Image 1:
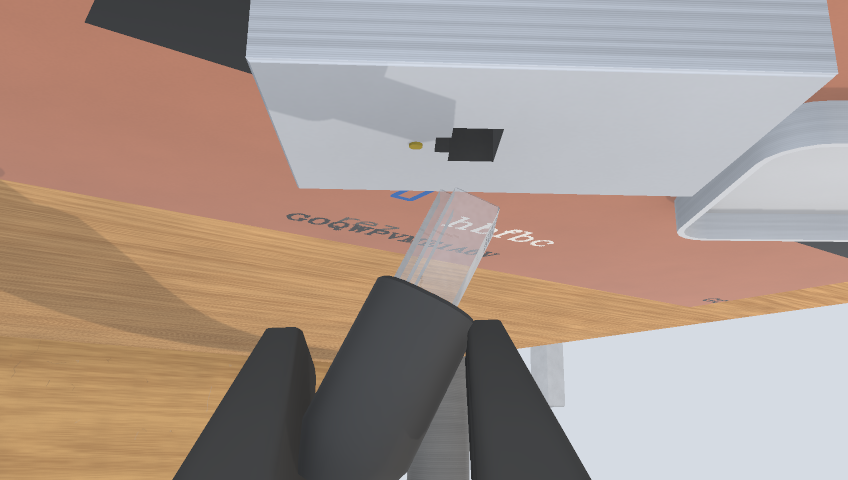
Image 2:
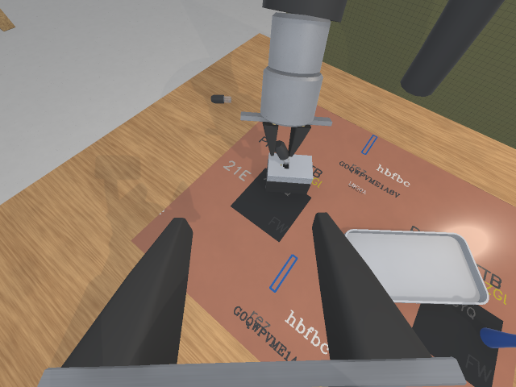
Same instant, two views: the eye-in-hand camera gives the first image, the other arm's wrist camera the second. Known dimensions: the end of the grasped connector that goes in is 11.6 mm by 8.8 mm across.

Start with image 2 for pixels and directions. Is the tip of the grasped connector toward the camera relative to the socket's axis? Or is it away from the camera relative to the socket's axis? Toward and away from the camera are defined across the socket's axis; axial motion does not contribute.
away
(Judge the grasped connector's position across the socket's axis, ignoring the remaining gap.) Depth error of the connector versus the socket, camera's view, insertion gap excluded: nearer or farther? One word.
farther
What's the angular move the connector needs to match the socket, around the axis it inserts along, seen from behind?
3 degrees clockwise
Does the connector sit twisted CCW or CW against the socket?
It sits twisted 3° CCW.
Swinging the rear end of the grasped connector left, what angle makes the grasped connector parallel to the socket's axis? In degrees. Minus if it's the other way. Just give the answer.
-26
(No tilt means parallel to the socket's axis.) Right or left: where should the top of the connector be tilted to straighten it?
right
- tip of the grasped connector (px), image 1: [475, 210]
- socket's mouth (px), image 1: [474, 145]
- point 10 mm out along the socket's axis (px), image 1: [474, 211]
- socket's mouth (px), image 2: [286, 165]
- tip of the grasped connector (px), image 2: [287, 161]
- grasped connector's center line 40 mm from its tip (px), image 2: [278, 144]
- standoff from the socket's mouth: 10 mm
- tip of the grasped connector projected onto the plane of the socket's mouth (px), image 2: [286, 165]
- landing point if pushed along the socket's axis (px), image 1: [475, 143]
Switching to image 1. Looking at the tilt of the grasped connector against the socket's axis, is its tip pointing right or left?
right
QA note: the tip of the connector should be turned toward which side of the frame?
Left
